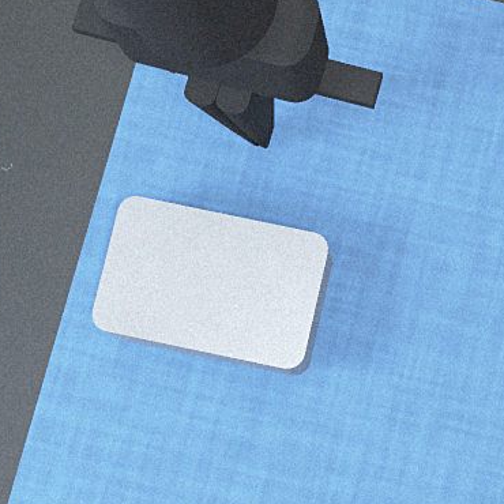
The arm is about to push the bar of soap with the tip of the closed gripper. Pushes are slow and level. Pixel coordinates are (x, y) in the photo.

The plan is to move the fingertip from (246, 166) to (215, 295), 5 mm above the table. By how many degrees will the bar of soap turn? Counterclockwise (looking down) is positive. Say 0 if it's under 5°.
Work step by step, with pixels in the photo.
In the photo, it goes mostly down.
The center of mass is at (215, 286). Projected to the push's height, it's at (218, 290).
The push's line passes through the center of mass.
Pushing down, through the center of mass, slides it with almost no turn.
Answer: 0
